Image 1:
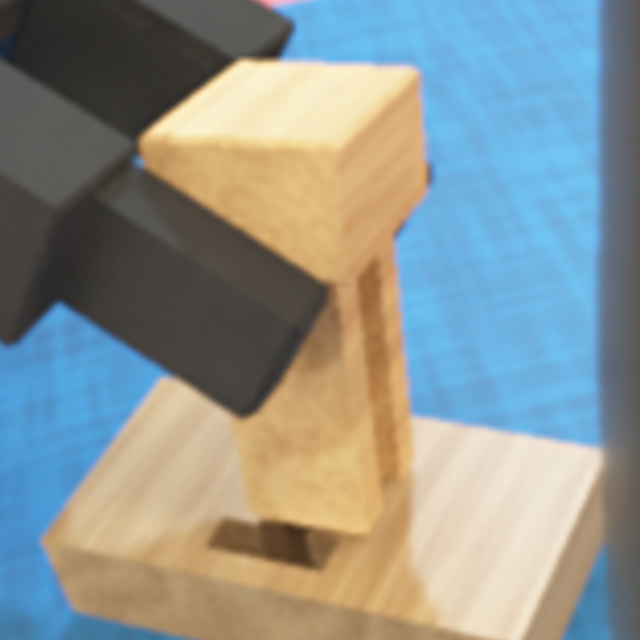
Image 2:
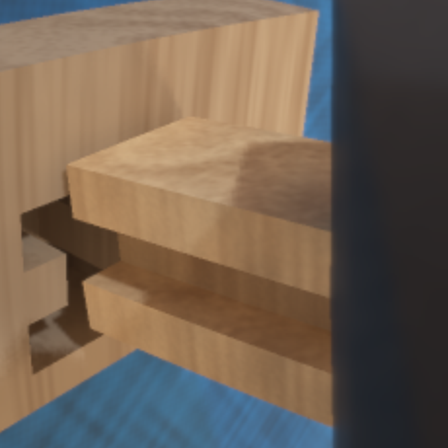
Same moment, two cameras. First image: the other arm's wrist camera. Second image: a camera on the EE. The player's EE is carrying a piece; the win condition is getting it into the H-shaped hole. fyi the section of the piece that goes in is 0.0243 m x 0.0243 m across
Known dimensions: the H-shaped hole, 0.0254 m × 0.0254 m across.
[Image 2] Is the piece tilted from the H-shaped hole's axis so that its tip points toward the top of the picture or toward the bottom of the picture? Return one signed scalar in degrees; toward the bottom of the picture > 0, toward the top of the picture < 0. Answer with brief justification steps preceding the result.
Tip at [134, 217]
30 mm back along its center line: [308, 267]
If it were straight, that would be at [306, 293]
The difference has a component of 23.6 px toward the top of the picture
At about 8.01 px/mm, that's 23.6 / 8.01 = 2.9 mm
Its tail end leans asin(2.9 / 30) = 6° that way, so its tip points toward the bottom of the picture
=> 6

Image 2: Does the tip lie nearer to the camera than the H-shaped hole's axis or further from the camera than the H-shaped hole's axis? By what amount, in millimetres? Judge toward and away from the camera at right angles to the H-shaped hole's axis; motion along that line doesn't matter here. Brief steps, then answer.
Image 2: tip at [134, 217], H-shaped hole at [93, 266]
Image 1: tip at [334, 491], H-shaped hole at [291, 512]
Let g be the gap along the axis, d the offset away from image 2's camera, and s the offset downward in image 2
s ≈ -9.0 mm
In image 2 it looks 1.9 mm out along the axis: 0.77 g + 0.64 d + 0.03 s = 1.9
In image 1 it looks 1.8 mm out along the axis: 0.73 g - 0.65 d - 0.19 s = 1.8
Solving: g = 1.5 mm, d = 1.6 mm
=> 1.6 mm further

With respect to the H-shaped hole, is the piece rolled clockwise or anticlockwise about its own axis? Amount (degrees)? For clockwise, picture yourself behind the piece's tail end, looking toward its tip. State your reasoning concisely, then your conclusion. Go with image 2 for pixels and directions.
Across its tip, its midline runs from [127, 145] to [141, 283]
Matched to the H-shaped hole, that would run from [129, 144] to [139, 285]
So it's rolled about 3° anticlockwise
=> 3 degrees anticlockwise

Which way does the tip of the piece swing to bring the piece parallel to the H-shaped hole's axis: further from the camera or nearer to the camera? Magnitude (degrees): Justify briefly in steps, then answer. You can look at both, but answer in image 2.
Tip at [134, 217]
30 mm back along its center line: [308, 267]
If it were straight, that would be at [306, 293]
The difference has a component of 7.7 px nearer to the camera
At about 3.46 px/mm, that's 7.7 / 3.46 = 2.2 mm
Its tail end leans asin(2.2 / 30) = 4° that way, so its tip points further from the camera
=> 4 degrees nearer
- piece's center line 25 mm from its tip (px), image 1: [318, 381]
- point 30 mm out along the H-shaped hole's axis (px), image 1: [259, 393]
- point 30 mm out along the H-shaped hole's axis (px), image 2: [260, 351]
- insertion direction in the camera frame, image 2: [-0.84, -0.35, 0.42]
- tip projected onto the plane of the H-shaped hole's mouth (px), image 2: [126, 213]
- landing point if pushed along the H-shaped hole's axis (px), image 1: [335, 496]

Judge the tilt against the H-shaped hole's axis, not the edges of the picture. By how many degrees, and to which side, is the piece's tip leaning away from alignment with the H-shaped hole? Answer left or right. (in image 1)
4 degrees, left

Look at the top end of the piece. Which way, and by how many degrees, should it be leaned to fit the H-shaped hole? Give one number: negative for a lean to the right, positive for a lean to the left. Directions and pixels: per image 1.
+4°
